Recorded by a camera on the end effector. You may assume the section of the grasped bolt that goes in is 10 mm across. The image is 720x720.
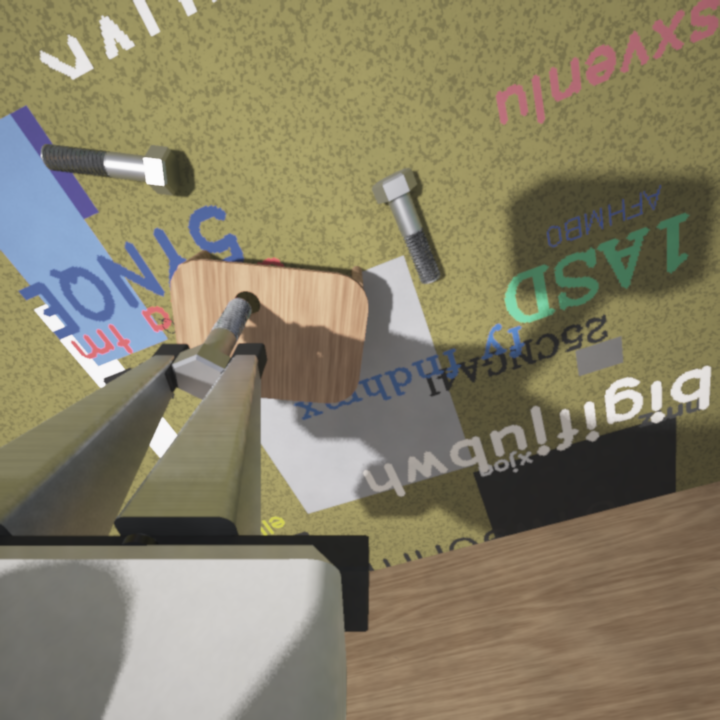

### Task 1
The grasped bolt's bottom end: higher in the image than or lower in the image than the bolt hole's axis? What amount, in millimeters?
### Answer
0 mm

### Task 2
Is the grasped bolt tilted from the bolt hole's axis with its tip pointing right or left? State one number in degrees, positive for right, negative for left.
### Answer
1

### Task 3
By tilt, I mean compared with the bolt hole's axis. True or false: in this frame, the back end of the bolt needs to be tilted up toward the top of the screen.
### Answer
True

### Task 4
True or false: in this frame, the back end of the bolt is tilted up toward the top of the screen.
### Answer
False
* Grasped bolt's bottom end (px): [239, 308]
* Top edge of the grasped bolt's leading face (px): [237, 297]
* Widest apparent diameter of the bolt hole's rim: 28 px
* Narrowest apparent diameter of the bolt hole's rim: 24 px
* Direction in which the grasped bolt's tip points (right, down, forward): [0.00, -0.57, 0.82]
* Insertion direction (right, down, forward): [-0.02, -0.47, 0.88]
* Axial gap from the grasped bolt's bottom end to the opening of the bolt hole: 6 mm
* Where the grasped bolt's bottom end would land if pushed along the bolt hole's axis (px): [243, 303]
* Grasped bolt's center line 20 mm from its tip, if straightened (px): [225, 328]
